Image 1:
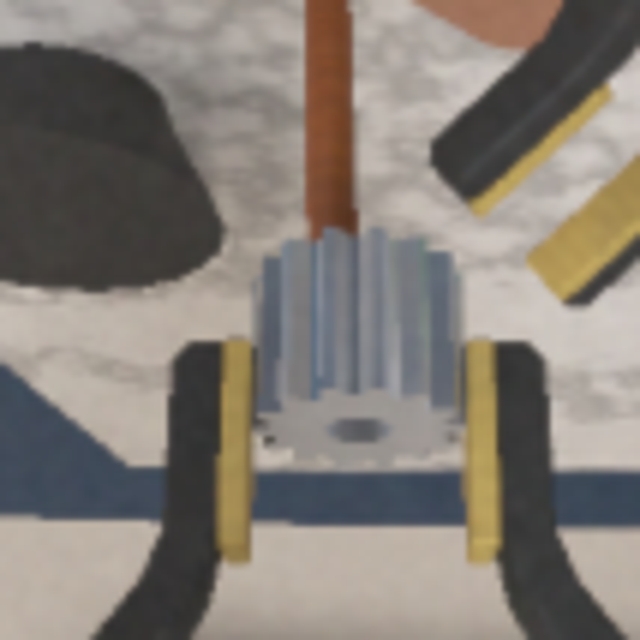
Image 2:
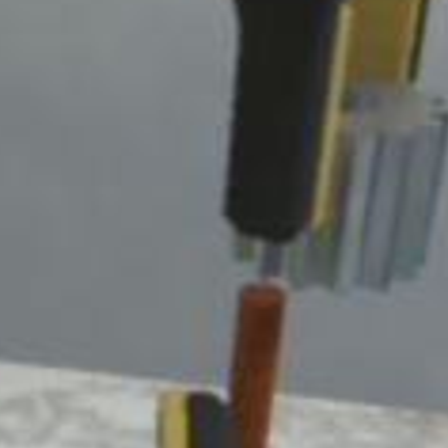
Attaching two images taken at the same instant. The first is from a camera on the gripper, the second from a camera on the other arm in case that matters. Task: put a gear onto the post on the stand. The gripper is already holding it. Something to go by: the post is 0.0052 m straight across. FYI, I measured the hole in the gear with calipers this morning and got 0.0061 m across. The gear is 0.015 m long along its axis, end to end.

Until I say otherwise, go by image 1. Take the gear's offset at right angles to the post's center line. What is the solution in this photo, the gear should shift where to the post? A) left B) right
A

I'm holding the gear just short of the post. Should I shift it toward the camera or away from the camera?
I should shift it away from the camera.
